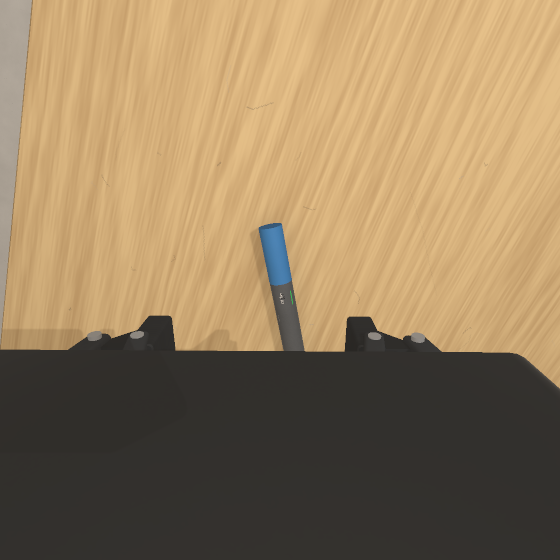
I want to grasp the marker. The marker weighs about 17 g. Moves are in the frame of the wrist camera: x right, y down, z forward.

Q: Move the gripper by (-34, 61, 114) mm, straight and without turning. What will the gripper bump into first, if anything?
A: Nothing

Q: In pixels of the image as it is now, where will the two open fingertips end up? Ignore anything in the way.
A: (173, 399) and (269, 399)

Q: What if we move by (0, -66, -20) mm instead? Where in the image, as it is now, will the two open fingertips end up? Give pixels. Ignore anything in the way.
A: (159, 167) and (354, 167)

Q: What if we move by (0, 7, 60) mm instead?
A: (205, 335) and (326, 336)
